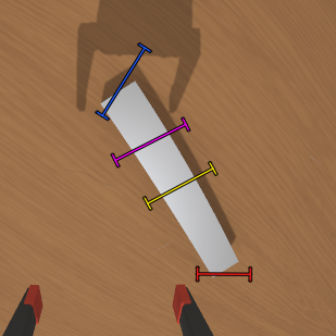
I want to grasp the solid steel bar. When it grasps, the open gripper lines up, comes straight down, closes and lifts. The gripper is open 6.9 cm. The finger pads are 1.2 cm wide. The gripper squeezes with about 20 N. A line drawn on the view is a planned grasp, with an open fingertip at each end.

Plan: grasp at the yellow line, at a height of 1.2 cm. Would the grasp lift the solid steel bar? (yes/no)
yes
